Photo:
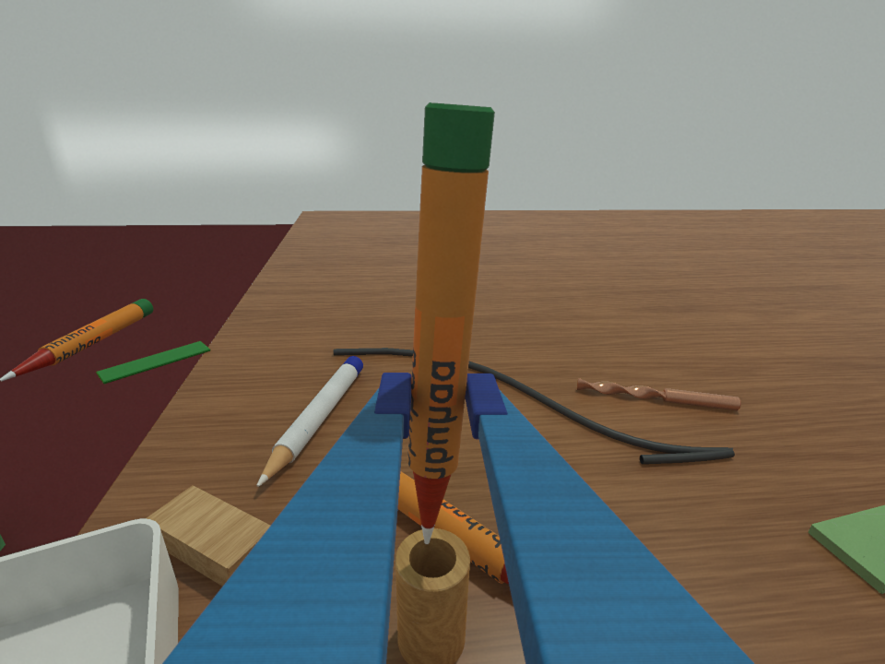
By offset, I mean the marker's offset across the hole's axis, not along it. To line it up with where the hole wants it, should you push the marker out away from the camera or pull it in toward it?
Pull in

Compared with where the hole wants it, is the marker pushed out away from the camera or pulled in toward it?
Pushed out

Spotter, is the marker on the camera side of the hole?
No

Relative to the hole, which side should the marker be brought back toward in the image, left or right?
Right

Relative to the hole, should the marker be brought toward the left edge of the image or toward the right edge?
It should be brought toward the right edge.

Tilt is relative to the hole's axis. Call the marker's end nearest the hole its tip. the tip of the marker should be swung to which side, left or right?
right

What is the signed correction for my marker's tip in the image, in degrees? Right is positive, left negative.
3°

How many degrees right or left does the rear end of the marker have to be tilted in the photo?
3° left.
